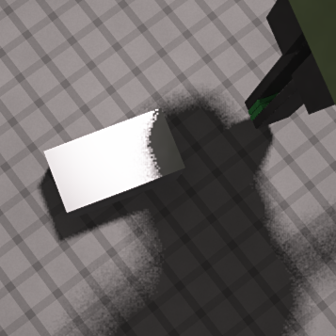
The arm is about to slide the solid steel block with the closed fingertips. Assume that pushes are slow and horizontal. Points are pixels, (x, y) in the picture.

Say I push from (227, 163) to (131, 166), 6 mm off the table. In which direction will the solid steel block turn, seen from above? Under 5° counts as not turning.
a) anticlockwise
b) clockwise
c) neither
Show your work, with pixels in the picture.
In the picture, it goes mostly left.
The center of mass is at (113, 165).
The push's line passes through the center of mass.
Pushing left, through the center of mass, slides it with almost no turn.
Answer: c
